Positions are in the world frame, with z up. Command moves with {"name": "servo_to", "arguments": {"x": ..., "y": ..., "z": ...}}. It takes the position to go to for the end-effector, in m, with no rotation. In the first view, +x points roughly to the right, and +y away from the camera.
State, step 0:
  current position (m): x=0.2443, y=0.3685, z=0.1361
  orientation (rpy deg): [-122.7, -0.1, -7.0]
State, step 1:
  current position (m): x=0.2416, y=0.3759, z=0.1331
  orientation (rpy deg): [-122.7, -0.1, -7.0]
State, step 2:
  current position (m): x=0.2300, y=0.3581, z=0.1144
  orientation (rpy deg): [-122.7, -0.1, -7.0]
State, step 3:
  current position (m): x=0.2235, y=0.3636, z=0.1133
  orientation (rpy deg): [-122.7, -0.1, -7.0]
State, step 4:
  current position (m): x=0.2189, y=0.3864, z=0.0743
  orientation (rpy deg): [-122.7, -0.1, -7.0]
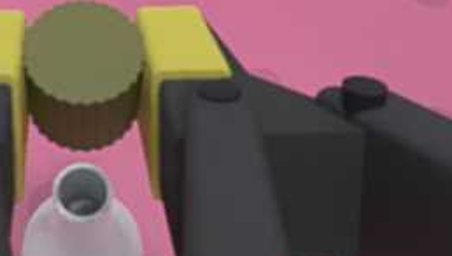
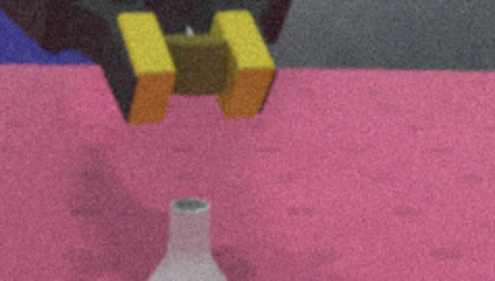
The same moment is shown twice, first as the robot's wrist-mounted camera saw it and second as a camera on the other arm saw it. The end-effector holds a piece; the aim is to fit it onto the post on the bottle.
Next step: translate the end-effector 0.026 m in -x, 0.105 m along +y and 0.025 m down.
{"name": "servo_to", "arguments": {"x": 0.1929, "y": 0.4914, "z": 0.0493}}
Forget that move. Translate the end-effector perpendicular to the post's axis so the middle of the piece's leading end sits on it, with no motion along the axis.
{"name": "servo_to", "arguments": {"x": 0.2189, "y": 0.3864, "z": 0.0743}}
